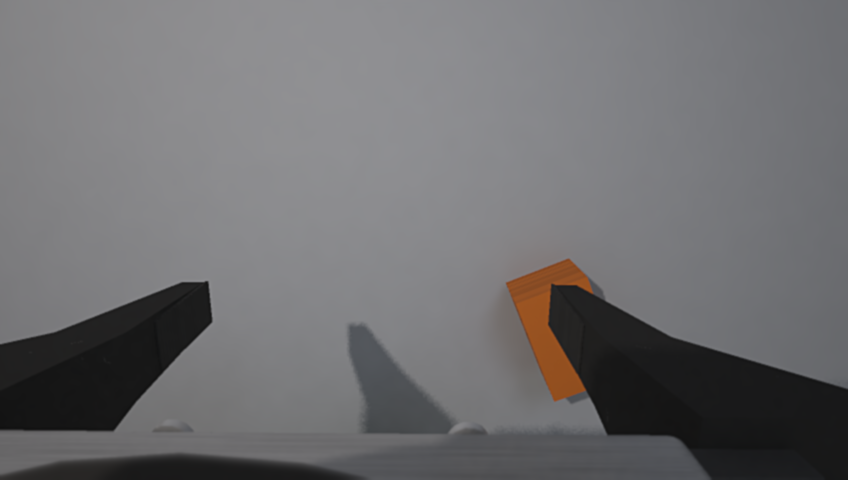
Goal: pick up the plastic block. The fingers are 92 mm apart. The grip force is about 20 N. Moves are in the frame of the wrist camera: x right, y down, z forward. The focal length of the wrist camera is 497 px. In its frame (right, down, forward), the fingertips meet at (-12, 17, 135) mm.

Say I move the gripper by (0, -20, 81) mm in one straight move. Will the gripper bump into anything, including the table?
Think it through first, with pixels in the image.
Path of the gripper's tip: (380, 303) to (396, 232)
Height above the table: 75 mm to -9 mm
After 76 mm, a finger hits the table at (506, 224).
Answer: Yes
